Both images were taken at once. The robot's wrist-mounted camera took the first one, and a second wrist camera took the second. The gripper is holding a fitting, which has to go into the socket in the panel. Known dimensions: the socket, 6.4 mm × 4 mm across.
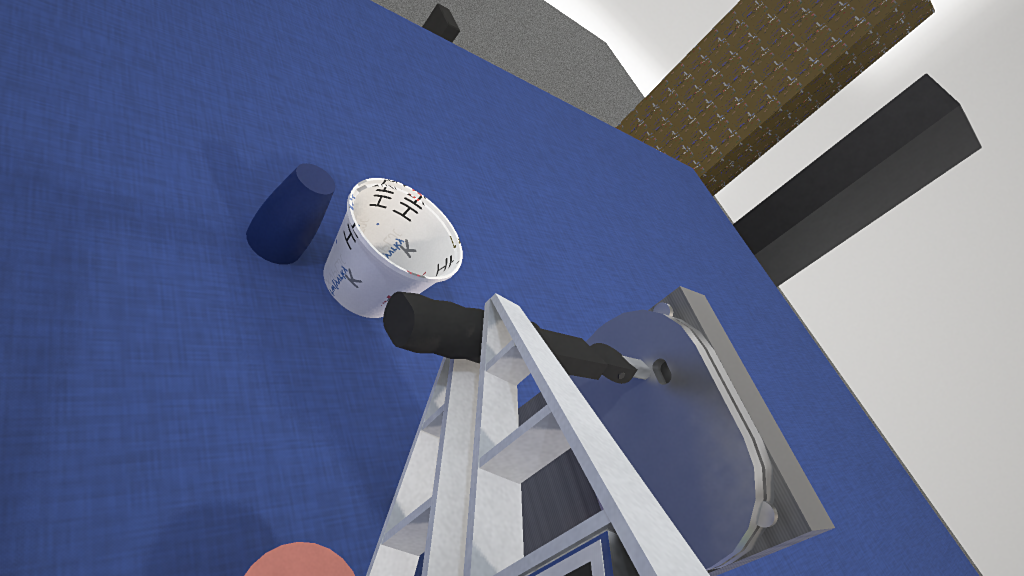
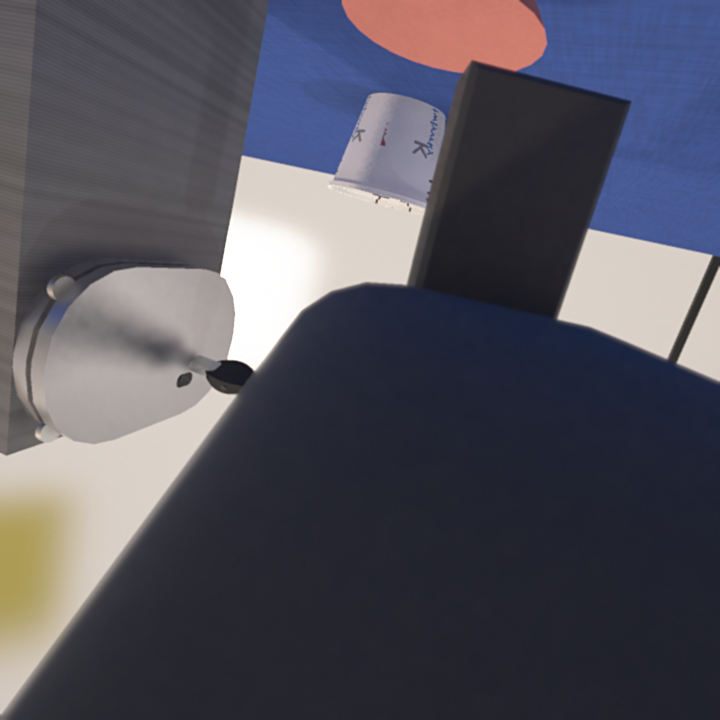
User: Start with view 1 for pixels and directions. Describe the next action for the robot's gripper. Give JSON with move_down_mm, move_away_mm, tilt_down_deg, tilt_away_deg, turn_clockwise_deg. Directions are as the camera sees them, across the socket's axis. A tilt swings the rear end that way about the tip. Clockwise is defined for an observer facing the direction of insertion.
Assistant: {"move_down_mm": -0.5, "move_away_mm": -5.5, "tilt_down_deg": 0, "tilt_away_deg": 0, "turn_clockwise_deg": 22}

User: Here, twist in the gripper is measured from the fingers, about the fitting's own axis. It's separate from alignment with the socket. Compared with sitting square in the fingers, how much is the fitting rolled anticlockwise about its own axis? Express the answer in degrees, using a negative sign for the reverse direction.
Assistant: 21
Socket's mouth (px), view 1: [661, 371]
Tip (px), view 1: [642, 369]
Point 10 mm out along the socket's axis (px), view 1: [636, 366]
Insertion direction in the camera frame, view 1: [0.74, 0.21, 0.64]
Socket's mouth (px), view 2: [184, 379]
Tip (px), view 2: [195, 362]
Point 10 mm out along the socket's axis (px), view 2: [214, 391]
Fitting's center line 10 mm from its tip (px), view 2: [225, 374]
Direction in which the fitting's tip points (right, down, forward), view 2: [-0.91, -0.31, 0.26]
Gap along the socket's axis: 0.2 mm
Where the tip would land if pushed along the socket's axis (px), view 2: [194, 362]
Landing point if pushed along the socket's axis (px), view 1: [642, 369]
